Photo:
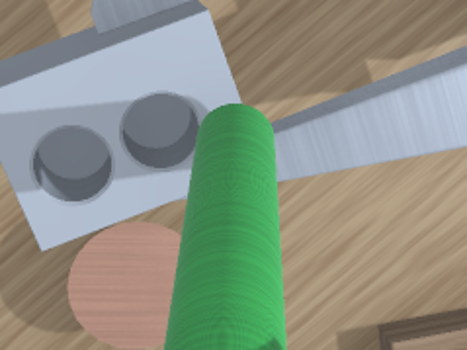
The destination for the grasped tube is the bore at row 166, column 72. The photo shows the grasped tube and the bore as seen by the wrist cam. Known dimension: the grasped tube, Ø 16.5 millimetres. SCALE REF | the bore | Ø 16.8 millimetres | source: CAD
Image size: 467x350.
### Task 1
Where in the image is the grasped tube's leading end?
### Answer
(235, 140)

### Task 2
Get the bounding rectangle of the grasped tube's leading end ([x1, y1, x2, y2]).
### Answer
[196, 103, 274, 175]

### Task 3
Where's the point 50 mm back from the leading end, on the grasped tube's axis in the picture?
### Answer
(230, 253)

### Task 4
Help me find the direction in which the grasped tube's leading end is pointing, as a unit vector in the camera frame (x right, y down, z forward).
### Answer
[0.00, -0.40, 0.92]

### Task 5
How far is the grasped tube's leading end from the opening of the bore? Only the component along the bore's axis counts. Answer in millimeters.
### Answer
7.9 mm

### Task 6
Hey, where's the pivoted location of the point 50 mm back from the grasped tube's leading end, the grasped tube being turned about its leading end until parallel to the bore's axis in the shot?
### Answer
(282, 216)

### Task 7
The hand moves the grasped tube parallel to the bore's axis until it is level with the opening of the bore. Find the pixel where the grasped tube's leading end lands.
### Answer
(230, 131)

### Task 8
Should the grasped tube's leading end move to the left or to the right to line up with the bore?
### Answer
Left

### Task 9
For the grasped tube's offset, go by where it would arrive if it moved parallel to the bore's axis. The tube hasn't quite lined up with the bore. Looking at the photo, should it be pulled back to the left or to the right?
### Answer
It should be pulled back to the left.

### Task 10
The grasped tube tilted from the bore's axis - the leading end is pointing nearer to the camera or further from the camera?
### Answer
Nearer

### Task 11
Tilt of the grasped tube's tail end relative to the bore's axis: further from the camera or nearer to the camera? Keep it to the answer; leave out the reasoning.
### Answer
Further

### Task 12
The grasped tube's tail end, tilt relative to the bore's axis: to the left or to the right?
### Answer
Left
